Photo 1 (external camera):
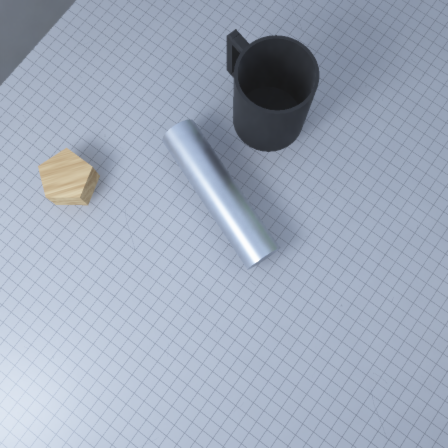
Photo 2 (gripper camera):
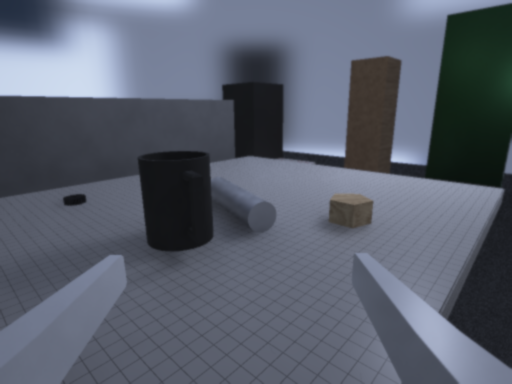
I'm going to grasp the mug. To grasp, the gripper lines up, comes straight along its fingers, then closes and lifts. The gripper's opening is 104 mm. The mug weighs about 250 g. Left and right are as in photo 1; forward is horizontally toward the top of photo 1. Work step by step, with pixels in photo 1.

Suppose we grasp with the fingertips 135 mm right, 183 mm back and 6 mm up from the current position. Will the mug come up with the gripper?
Open fingertips: (245, 54) and (349, 43)
Their height above the table: 89 mm
Way in: a finger hits the mug at (236, 29).
Answer: No
